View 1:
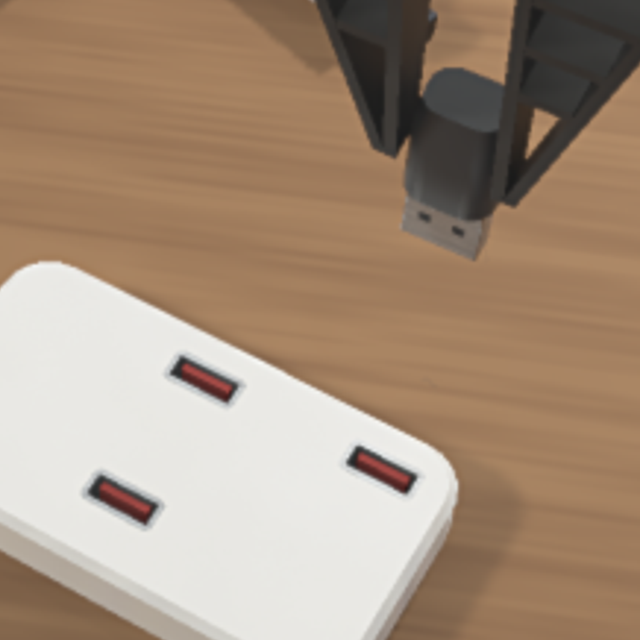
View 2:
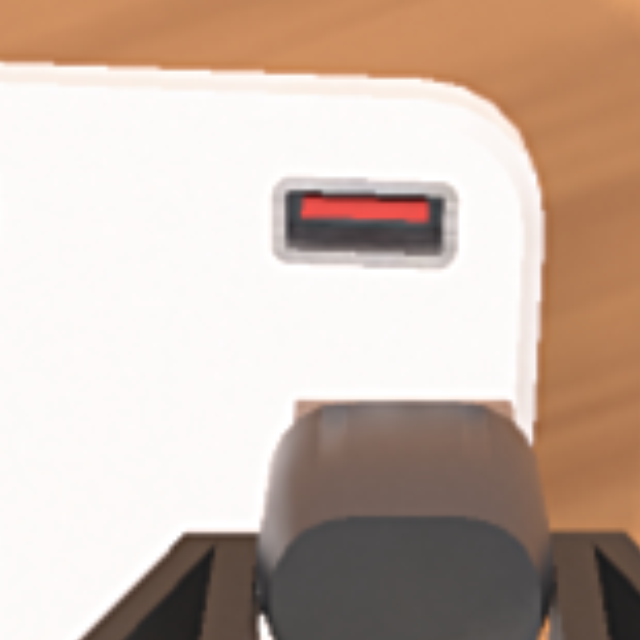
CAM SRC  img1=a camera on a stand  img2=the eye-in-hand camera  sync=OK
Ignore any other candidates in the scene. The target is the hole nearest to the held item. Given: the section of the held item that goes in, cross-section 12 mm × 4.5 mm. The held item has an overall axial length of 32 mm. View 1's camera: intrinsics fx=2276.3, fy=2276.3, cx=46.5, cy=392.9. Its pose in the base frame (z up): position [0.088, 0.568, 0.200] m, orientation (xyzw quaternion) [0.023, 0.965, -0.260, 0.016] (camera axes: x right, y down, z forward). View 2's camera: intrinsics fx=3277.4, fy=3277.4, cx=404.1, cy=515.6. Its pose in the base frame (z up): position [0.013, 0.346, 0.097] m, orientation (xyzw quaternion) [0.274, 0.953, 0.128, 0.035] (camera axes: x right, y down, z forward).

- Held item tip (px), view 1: (443, 235)
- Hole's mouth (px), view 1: (381, 469)
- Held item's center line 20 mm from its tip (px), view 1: (459, 154)
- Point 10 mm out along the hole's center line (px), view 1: (386, 442)
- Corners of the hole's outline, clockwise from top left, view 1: (357, 443), (419, 475), (406, 496), (344, 464)
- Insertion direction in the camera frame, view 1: [0.04, 0.50, 0.86]
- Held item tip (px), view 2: (402, 436)
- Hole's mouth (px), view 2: (364, 222)
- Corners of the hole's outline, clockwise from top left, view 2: (285, 189), (445, 195), (443, 256), (283, 250)
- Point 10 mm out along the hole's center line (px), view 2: (363, 247)
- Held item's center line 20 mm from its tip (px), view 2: (404, 534)
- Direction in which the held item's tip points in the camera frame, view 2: [0.00, -0.26, 0.96]
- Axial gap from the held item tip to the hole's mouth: 72.9 mm
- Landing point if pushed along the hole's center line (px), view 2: (399, 207)
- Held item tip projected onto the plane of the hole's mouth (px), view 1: (398, 470)

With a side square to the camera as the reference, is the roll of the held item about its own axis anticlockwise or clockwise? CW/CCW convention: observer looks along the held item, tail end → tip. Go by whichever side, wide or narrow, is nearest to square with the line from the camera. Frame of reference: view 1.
Clockwise

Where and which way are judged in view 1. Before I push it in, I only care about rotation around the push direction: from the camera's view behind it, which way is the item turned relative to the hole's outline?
Counterclockwise

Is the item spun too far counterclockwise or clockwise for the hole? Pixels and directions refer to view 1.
Counterclockwise

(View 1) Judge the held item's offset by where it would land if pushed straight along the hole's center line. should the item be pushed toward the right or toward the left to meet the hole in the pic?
toward the left

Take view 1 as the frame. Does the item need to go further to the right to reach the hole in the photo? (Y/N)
N

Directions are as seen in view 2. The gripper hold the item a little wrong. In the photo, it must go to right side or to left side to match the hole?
Left side

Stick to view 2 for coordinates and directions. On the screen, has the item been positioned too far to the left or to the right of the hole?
It has been positioned too far to the right.
